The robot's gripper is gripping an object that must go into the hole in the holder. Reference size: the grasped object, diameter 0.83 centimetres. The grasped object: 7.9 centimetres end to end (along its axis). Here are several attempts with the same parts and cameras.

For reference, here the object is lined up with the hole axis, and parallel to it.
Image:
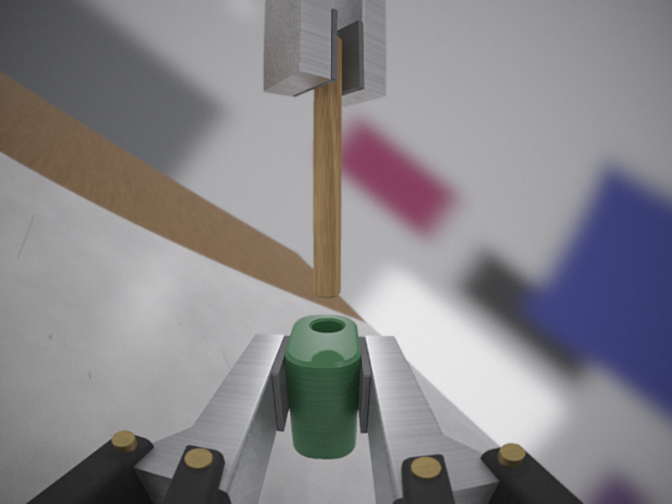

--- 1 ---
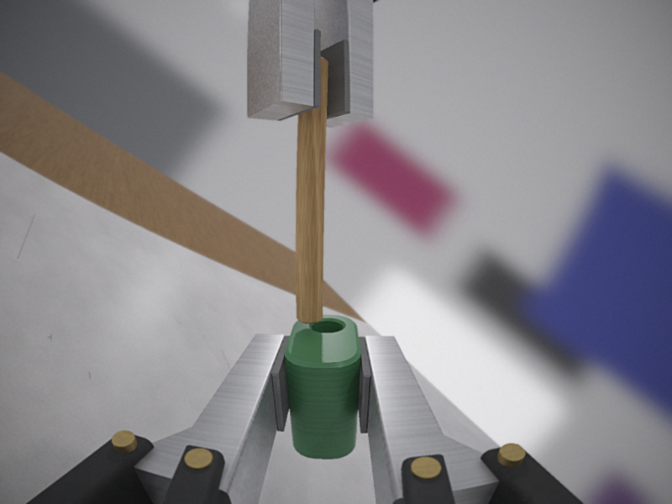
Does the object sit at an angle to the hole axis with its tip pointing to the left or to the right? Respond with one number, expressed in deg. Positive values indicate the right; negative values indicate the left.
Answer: -1.1
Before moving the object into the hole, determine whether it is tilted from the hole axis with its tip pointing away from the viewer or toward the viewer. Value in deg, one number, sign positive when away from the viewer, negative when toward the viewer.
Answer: -0.2
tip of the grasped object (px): (309, 319)
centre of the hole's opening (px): (327, 325)
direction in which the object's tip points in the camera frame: [-0.02, 0.98, 0.19]
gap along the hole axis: 2 mm

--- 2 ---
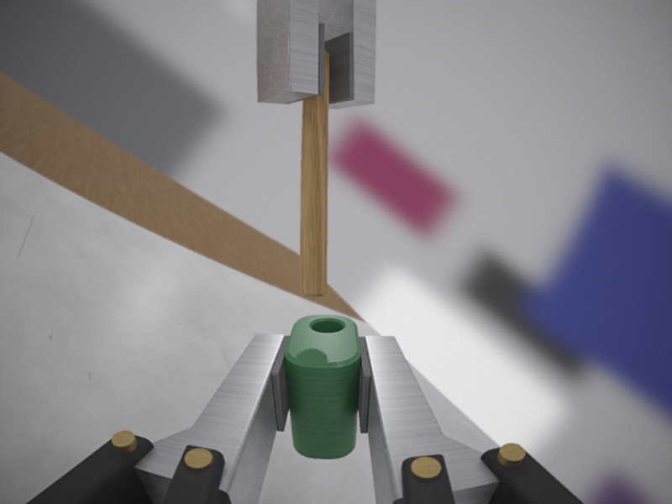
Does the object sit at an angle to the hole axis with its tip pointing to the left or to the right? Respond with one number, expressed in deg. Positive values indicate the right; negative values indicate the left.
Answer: -0.5
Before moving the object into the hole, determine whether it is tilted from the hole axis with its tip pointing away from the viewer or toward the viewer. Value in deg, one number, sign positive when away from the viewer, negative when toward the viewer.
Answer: -7.2
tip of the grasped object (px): (313, 294)
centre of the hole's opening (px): (327, 325)
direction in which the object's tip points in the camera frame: [-0.01, 1.00, 0.07]
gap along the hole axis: 10 mm

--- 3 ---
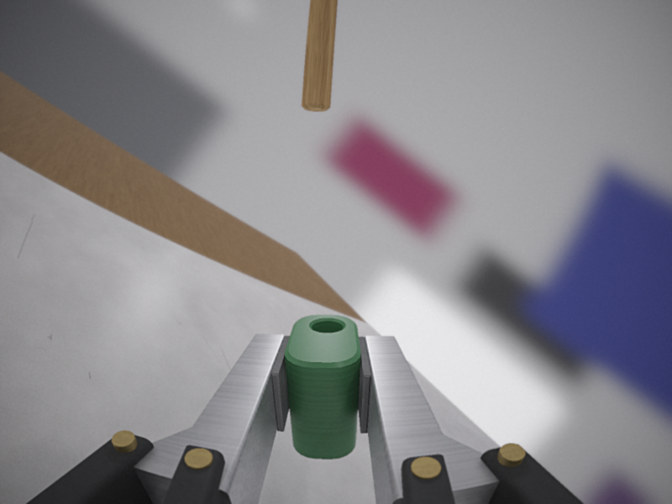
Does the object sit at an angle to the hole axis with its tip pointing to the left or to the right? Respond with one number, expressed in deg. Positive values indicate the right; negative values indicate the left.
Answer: -2.9
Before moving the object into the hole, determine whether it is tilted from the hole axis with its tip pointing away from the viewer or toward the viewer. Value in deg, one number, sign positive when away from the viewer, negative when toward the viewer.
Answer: 4.1
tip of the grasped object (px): (315, 109)
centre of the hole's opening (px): (327, 325)
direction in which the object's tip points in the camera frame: [-0.06, 0.96, 0.26]
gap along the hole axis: 65 mm

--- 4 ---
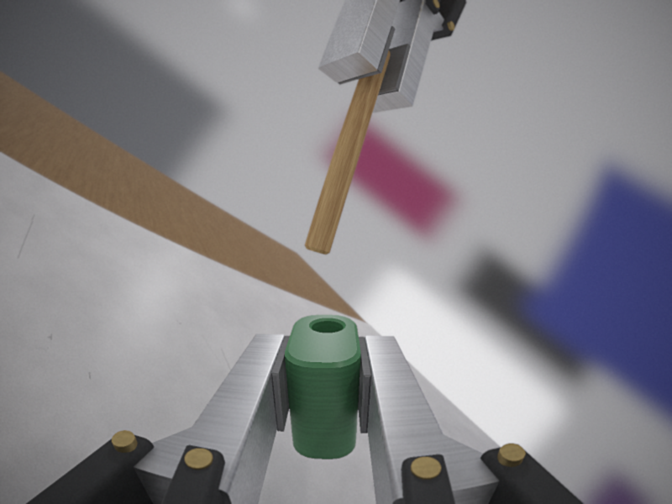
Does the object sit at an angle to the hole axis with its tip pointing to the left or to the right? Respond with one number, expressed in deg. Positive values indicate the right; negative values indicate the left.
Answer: -17.1
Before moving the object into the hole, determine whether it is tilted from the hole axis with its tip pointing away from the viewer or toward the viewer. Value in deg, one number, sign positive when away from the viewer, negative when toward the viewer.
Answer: -13.9
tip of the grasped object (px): (316, 252)
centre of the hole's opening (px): (327, 325)
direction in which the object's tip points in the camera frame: [-0.29, 0.96, -0.06]
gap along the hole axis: 23 mm

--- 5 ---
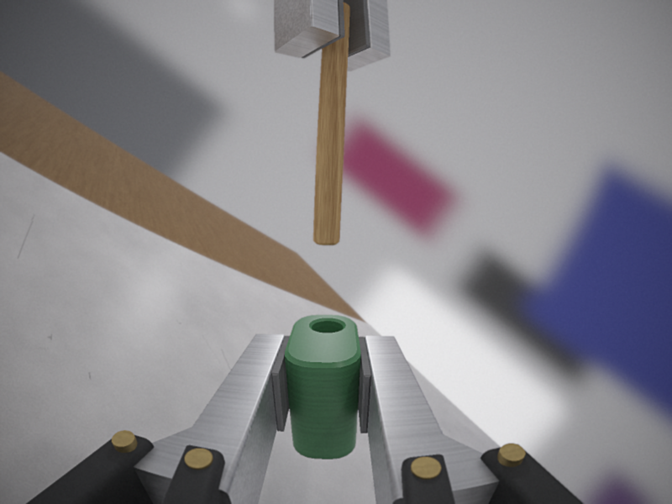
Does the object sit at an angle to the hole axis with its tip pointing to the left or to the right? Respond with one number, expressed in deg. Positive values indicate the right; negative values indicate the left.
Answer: -2.2
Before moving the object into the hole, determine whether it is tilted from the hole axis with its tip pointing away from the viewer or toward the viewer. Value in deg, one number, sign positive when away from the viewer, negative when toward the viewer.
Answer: 0.4
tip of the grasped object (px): (326, 243)
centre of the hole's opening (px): (327, 325)
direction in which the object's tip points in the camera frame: [-0.04, 0.98, 0.20]
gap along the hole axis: 25 mm

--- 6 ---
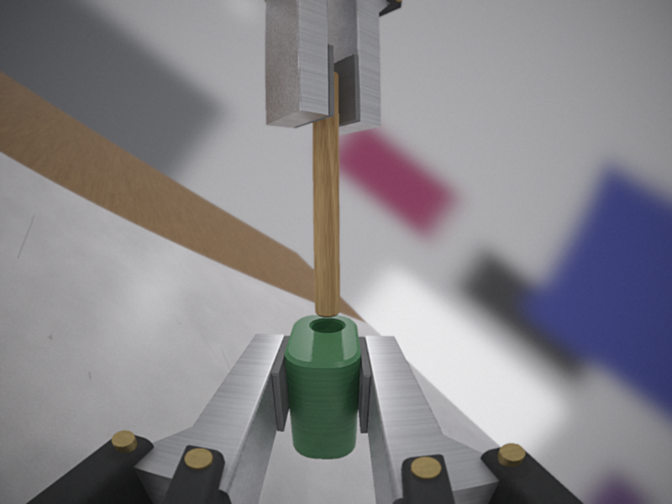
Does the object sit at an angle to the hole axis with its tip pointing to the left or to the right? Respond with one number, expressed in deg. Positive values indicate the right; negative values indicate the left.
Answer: 0.6
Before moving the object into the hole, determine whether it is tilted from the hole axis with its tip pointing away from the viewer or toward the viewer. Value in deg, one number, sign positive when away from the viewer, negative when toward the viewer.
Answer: -4.0
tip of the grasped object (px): (327, 314)
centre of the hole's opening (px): (327, 325)
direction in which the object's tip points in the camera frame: [0.01, 0.99, 0.13]
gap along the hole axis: 2 mm

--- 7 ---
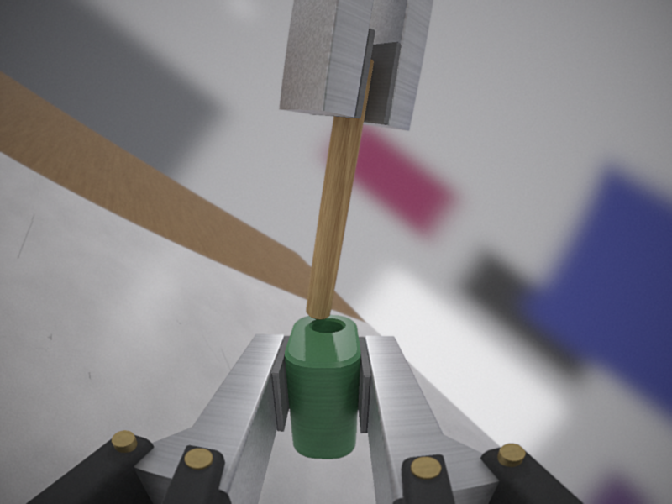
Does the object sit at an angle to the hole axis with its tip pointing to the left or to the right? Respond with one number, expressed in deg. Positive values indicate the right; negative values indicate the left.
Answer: -8.1
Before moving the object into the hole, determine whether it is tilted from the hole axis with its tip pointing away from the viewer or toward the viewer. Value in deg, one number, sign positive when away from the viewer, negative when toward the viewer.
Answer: 10.4
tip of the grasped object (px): (317, 314)
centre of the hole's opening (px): (327, 325)
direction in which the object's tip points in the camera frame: [-0.15, 0.92, 0.36]
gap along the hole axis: 2 mm
